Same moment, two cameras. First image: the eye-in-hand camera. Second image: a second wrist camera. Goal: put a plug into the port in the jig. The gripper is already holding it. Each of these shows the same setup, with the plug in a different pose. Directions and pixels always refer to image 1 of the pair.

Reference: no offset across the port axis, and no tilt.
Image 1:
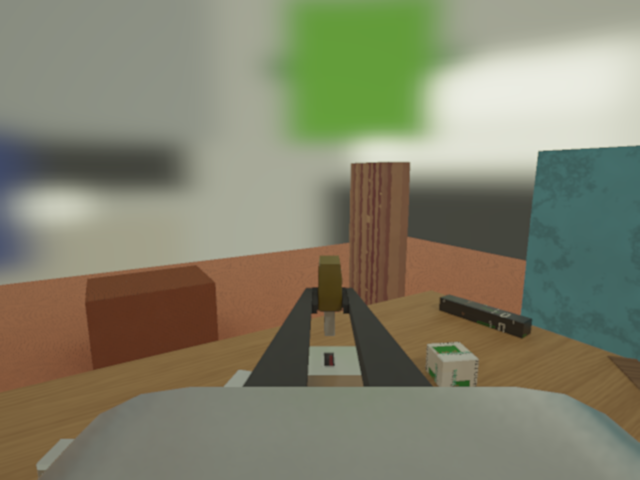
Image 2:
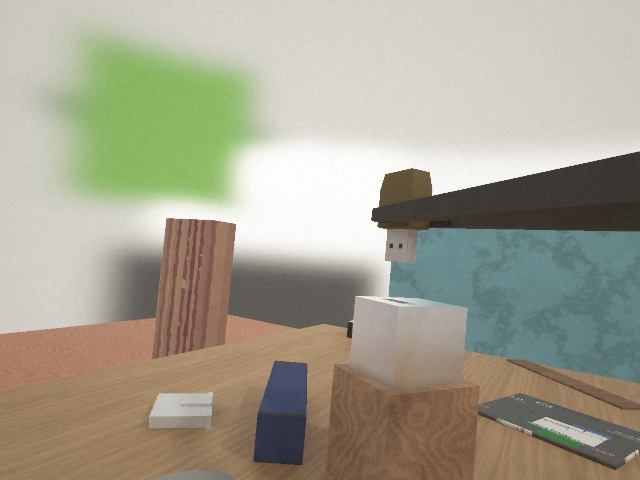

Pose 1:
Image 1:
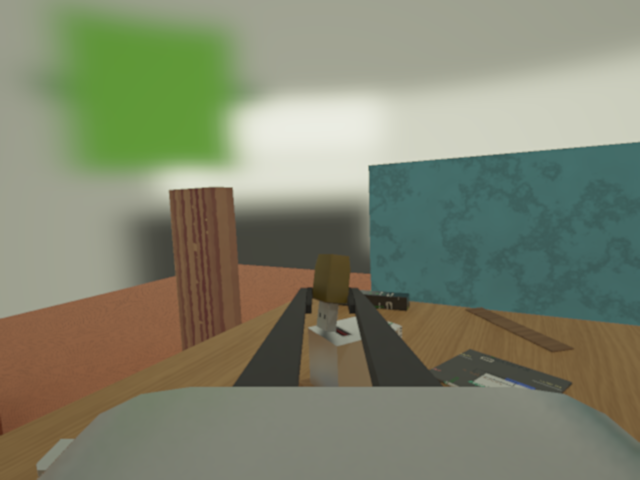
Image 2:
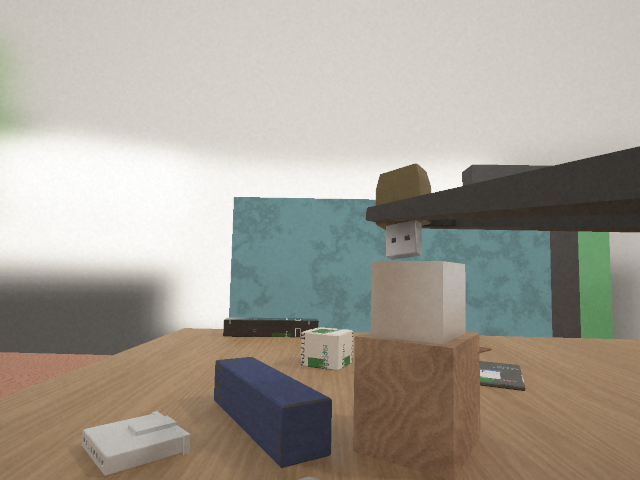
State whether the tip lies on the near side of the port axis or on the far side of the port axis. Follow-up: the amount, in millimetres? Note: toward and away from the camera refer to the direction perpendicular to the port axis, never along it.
near side, 1.7 mm
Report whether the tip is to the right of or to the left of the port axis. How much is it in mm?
left, 6.1 mm
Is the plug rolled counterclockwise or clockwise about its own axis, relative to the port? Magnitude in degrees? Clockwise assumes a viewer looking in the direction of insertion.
clockwise, 8°
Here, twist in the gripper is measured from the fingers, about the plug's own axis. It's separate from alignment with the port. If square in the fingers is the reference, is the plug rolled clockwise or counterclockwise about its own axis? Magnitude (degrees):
counterclockwise, 21°
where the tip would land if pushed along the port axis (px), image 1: (326, 333)
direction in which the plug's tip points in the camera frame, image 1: [-0.11, 0.99, -0.08]

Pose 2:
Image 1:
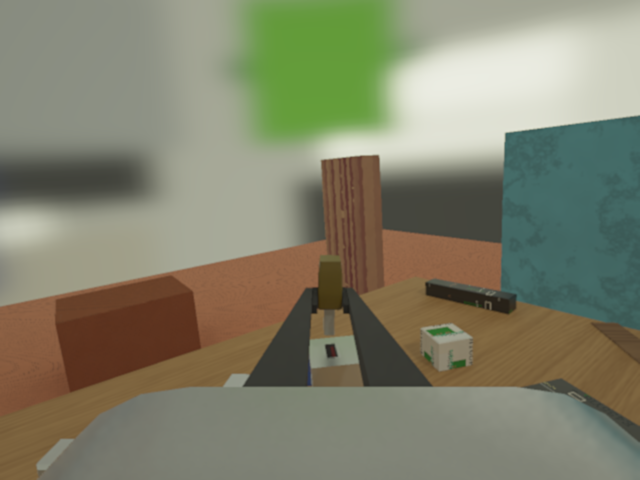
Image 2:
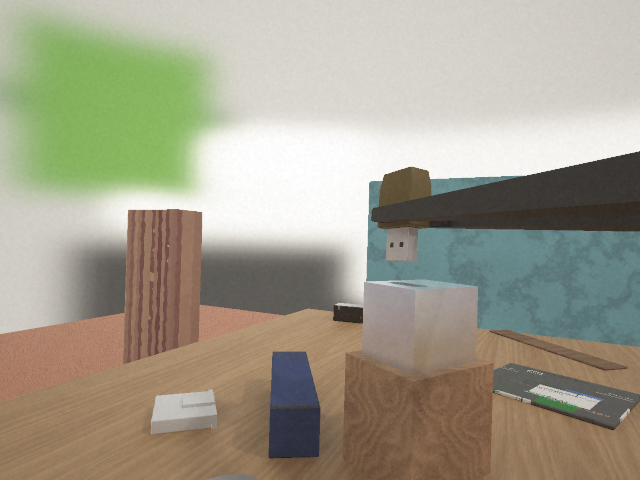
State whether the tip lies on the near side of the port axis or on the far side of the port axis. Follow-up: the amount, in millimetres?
far side, 3.5 mm
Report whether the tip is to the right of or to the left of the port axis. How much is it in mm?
left, 0.4 mm
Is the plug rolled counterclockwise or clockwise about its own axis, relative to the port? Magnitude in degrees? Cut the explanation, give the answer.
clockwise, 5°
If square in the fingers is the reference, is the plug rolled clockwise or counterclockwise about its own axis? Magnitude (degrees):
0°
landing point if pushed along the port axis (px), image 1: (329, 346)
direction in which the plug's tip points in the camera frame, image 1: [-0.01, 0.99, 0.13]
